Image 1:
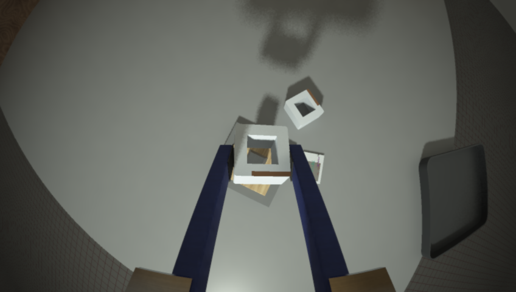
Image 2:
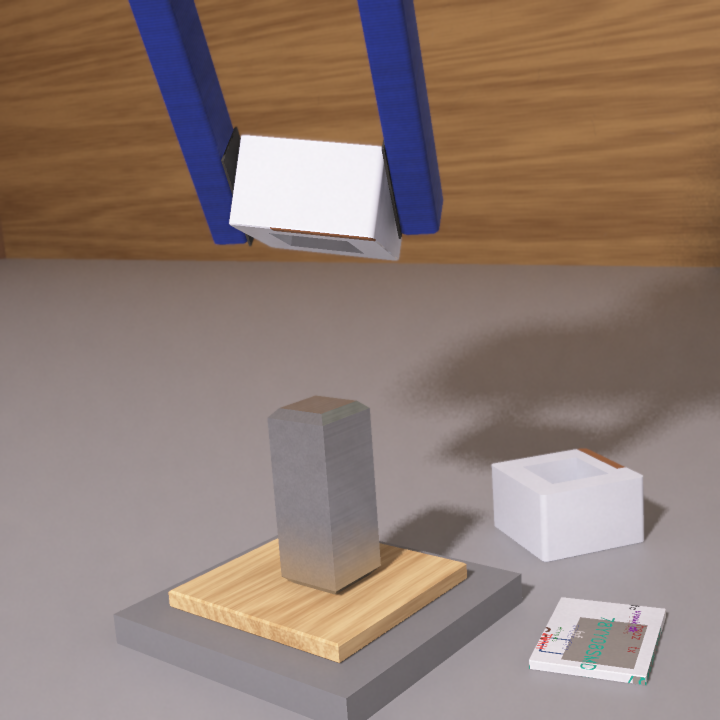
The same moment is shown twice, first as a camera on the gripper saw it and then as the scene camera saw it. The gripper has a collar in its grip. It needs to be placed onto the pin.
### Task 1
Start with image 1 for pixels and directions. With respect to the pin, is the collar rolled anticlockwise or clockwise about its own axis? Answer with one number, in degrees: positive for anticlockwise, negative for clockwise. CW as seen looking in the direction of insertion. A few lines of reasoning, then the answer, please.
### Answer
Across its lower end, its midline runs from [233, 159] to [281, 161]
Matched to the pin, that would run from [236, 149] to [279, 171]
So it's rolled about 26° anticlockwise
Final answer: 26
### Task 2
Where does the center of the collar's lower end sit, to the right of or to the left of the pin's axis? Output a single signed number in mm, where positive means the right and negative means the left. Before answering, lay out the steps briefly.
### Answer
Lower end at [258, 160], pin at [254, 162]
Gap along the axis ≈ 36.5 mm
Pushed straight on, it lands at [258, 164]
Its miss has a component of 4.0 px to the right
Scale that way ≈ 1.22 px/mm
Offset = 4.0 / 1.22 = 3.3 mm
Final answer: 3.3
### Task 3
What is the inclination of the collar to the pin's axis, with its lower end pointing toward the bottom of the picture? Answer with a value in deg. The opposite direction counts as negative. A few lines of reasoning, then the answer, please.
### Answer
Lower end at [258, 160]
10 mm back along its center line: [260, 154]
If it were straight, that would be at [257, 159]
The difference has a component of 4.3 px toward the top of the picture
At about 1.68 px/mm, that's 4.3 / 1.68 = 2.6 mm
Its upper end leans asin(2.6 / 10) = 15° that way, so its lower end points toward the bottom of the picture
Final answer: 15
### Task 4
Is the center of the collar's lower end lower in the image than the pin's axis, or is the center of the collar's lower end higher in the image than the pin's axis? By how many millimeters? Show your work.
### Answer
Lower end at [258, 160], pin at [254, 162]
Gap along the axis ≈ 36.5 mm
Pushed straight on, it lands at [258, 164]
Its miss has a component of 1.9 px toward the bottom of the picture
Scale that way ≈ 1.22 px/mm
Offset = 1.9 / 1.22 = 1.6 mm
Final answer: Lower, 1.6 mm
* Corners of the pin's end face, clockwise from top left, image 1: [251, 151], [264, 158], [258, 172], [244, 165]
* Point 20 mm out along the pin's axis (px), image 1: [253, 160]
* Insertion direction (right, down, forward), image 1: [0.01, 0.15, 0.99]
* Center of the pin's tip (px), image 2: [318, 404]
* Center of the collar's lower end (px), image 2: [317, 243]
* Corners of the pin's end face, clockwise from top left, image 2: [279, 408], [315, 395], [356, 400], [321, 413]
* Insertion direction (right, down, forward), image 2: [0.07, 0.98, 0.19]
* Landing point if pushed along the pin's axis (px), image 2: [330, 405]
